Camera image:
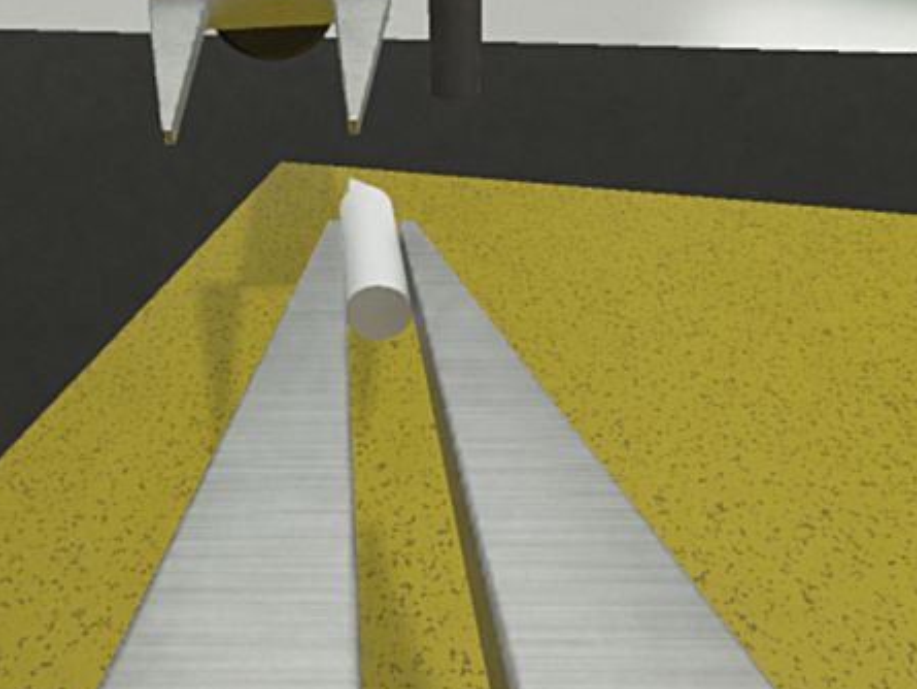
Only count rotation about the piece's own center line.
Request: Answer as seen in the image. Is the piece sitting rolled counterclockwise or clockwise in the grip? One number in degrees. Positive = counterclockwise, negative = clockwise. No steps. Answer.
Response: -22.6
